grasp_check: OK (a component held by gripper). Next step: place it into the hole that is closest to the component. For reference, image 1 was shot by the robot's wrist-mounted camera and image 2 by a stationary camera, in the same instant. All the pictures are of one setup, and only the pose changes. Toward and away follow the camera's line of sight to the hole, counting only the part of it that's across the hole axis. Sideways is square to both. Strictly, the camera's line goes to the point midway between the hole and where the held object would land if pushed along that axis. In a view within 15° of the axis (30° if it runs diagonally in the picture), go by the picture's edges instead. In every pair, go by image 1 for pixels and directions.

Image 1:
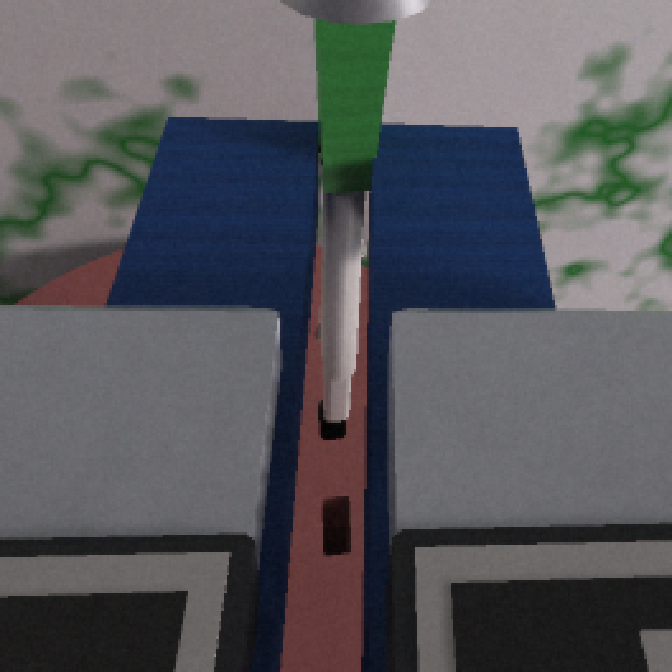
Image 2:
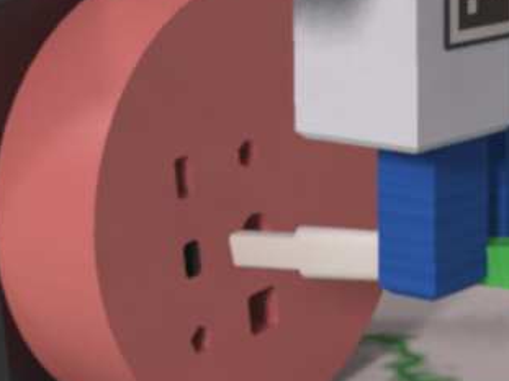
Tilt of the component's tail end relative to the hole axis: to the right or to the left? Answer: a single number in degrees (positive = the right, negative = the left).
0
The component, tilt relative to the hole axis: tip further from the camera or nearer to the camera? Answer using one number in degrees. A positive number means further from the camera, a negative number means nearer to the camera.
4
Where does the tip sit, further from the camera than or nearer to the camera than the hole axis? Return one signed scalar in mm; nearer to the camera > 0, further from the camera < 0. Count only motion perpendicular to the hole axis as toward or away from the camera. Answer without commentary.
3.1

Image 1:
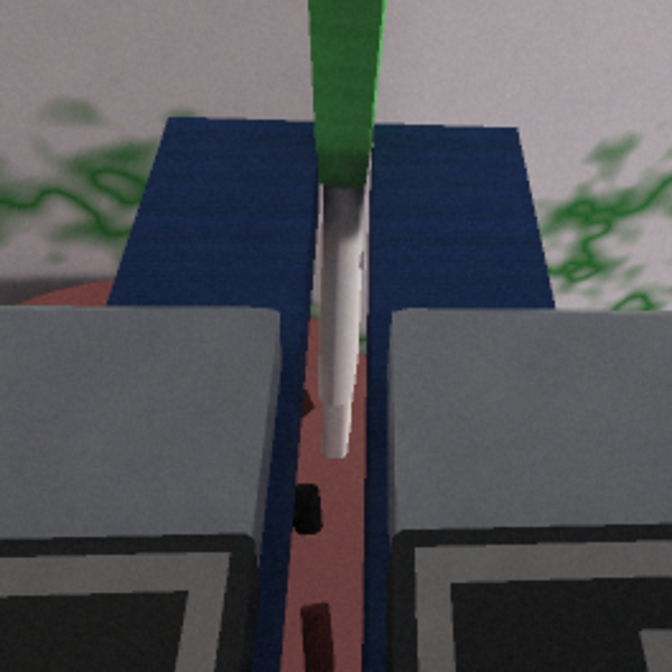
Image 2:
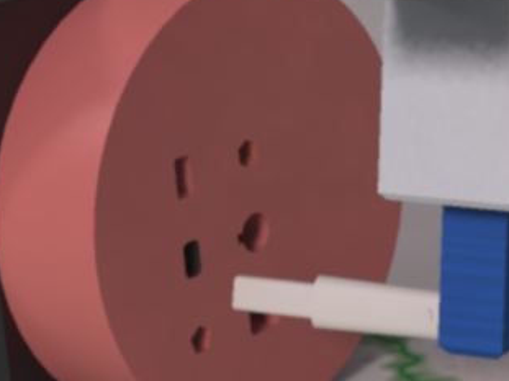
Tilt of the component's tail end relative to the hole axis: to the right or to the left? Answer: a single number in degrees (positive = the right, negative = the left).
-14
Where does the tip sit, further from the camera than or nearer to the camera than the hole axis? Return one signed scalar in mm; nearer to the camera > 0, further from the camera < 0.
-3.8
